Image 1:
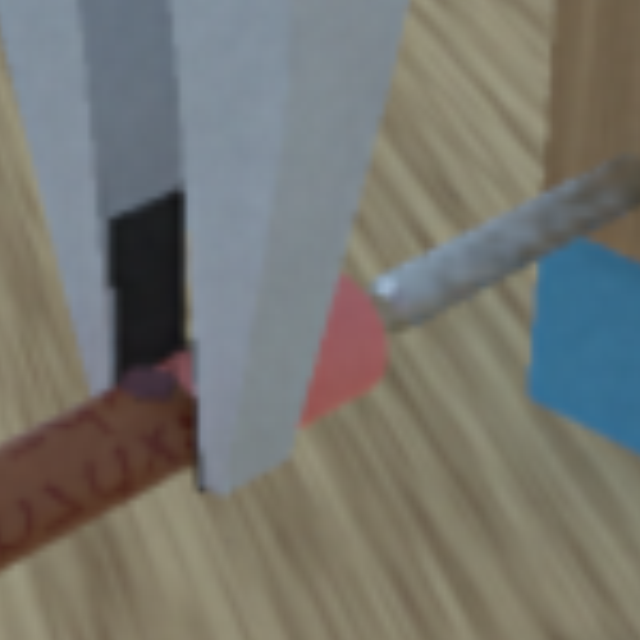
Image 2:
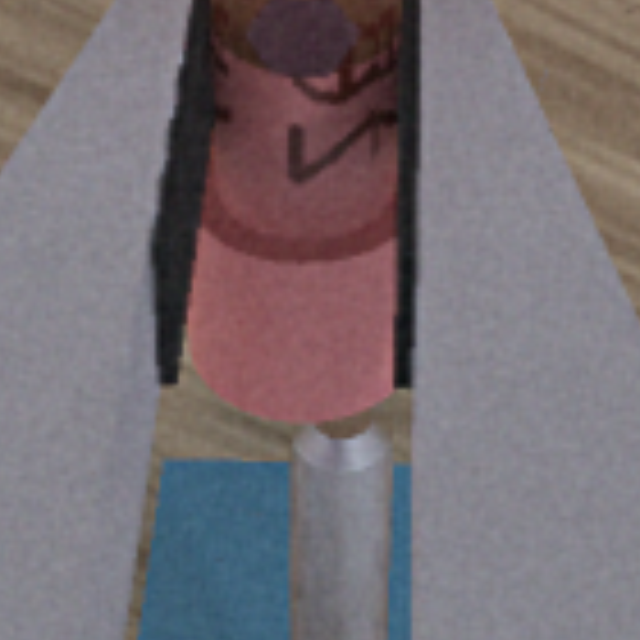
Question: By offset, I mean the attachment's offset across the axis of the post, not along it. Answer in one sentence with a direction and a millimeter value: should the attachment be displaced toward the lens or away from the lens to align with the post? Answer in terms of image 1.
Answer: It should be displaced 4.1 mm away from the lens.
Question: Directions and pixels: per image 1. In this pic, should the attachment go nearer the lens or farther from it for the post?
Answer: Farther
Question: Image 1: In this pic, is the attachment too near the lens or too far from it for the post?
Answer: Too near
